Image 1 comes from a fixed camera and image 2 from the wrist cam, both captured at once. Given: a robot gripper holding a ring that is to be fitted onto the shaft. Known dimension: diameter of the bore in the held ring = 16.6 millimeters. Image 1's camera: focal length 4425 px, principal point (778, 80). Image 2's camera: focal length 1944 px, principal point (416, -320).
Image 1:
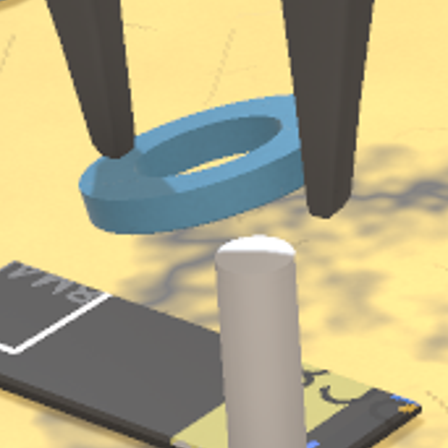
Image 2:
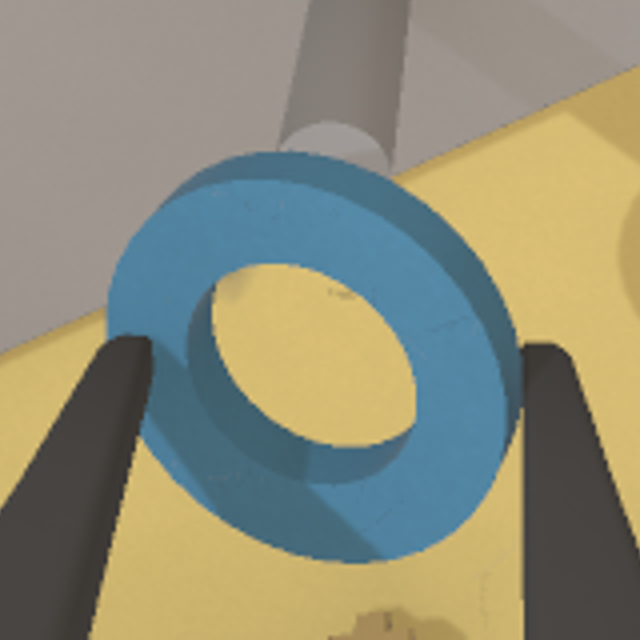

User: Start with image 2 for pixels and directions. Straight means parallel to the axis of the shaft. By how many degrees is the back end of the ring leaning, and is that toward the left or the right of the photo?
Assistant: 17°, toward the left.
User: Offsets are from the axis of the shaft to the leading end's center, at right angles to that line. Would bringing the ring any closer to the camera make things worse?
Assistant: No
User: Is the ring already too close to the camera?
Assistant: No
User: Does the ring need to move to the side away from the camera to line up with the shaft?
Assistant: No
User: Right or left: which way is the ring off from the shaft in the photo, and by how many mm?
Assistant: Right, 1 mm
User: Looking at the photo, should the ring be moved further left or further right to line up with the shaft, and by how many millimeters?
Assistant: Further left, 1 mm
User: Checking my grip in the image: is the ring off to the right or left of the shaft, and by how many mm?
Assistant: Right, 1 mm
